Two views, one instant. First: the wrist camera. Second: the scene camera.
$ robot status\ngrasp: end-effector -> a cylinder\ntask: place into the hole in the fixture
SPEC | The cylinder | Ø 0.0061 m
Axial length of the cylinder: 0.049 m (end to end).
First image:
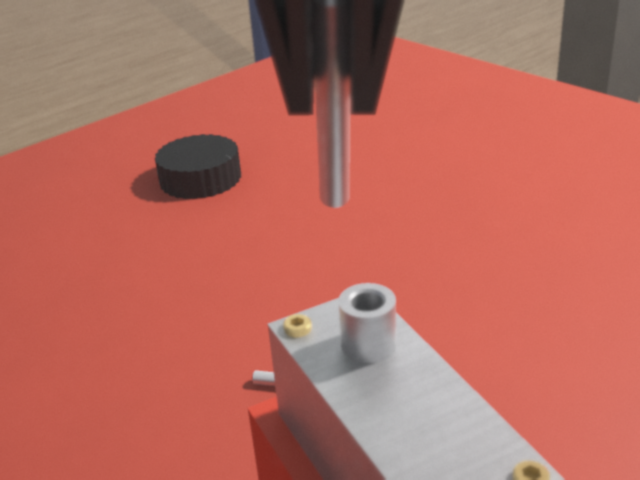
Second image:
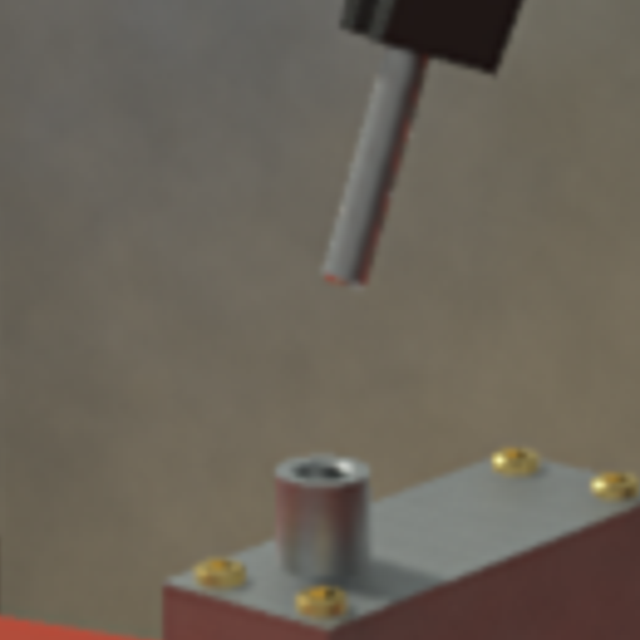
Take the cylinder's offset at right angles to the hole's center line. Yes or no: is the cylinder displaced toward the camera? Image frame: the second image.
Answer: Yes
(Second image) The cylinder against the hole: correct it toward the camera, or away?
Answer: away
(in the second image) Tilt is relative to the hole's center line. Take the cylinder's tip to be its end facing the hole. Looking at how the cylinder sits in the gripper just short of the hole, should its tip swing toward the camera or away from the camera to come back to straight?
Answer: Its tip should swing 9° away from the camera.
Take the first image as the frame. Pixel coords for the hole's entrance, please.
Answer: (367, 299)
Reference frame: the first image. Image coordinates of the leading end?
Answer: (334, 198)
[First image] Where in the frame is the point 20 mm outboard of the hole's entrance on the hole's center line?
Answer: (364, 223)
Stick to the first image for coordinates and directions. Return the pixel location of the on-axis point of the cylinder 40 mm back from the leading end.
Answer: (331, 38)
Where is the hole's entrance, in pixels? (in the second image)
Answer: (322, 470)
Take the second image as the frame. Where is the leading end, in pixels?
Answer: (343, 283)
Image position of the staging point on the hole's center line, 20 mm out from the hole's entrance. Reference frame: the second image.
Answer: (319, 324)
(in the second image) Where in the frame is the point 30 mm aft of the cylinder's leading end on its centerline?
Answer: (405, 64)
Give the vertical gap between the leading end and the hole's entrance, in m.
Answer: 0.027 m
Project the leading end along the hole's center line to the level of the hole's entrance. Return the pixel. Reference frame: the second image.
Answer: (347, 481)
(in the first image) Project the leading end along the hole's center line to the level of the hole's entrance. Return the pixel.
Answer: (341, 304)
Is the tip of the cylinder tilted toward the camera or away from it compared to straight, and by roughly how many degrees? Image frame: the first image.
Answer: Away from the camera, 19°
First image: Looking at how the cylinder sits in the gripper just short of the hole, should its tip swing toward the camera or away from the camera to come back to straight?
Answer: Its tip should swing 19° toward the camera.
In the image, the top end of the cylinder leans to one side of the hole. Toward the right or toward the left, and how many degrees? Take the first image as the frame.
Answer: Toward the right, 2°
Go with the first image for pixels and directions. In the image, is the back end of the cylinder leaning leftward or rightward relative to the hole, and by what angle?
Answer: Rightward, 2°
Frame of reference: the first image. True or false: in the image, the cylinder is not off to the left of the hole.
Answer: False
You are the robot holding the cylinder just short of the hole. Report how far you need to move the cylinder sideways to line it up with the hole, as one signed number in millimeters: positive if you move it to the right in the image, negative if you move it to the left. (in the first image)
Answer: +6 mm
